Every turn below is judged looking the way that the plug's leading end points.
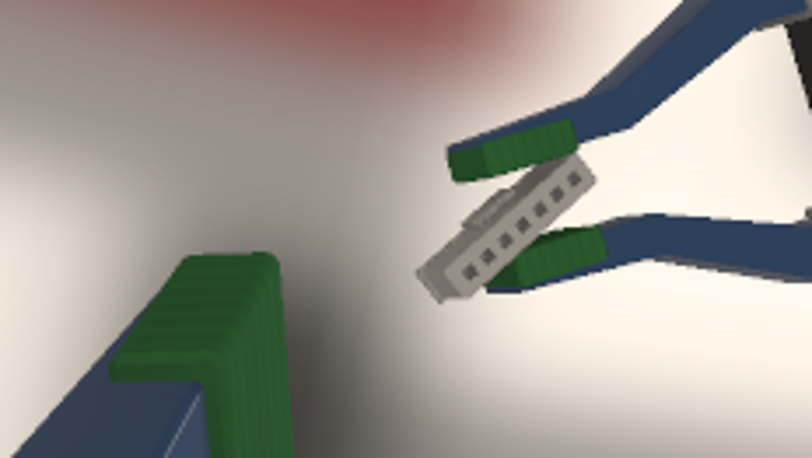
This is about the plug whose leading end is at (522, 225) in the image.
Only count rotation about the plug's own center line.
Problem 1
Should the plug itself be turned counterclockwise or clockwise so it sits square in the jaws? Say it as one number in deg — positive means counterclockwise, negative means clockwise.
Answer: 24
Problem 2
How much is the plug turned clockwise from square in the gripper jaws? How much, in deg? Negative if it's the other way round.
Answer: 24
